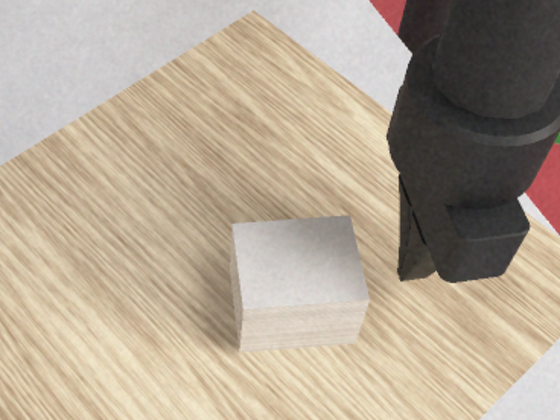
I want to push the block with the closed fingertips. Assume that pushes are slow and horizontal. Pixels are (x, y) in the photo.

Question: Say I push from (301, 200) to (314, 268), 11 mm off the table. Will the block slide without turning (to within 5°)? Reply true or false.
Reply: false
